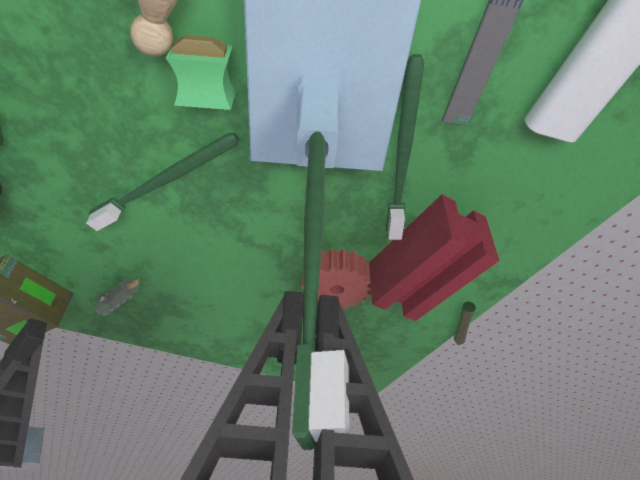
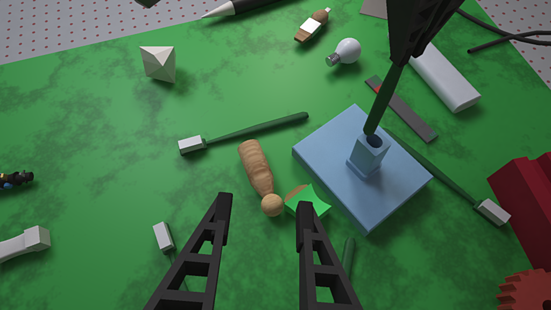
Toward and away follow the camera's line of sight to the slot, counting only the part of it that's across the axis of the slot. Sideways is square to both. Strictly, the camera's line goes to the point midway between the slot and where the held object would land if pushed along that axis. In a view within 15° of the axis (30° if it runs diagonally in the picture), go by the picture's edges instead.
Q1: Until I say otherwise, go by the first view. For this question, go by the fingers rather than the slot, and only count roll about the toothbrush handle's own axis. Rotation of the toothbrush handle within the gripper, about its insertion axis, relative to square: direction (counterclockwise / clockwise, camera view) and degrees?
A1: counterclockwise, 18°

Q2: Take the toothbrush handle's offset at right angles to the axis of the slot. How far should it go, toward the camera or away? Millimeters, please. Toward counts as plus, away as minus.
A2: -7.8 mm

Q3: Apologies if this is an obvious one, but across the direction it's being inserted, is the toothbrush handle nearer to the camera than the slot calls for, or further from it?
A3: nearer

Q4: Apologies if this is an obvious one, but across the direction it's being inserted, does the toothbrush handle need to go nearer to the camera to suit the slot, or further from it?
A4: further

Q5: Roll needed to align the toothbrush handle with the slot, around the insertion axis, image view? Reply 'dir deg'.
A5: cw 15

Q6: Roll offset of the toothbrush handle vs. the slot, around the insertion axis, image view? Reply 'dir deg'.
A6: ccw 15
